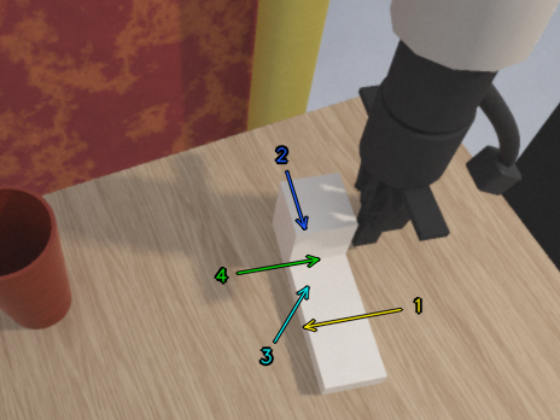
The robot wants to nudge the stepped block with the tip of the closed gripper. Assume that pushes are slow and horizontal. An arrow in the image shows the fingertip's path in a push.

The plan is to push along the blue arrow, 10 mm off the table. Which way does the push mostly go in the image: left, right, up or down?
down

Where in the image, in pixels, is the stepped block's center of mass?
(319, 259)

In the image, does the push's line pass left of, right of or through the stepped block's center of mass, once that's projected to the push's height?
Through it

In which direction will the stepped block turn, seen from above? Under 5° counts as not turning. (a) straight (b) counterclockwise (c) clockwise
a
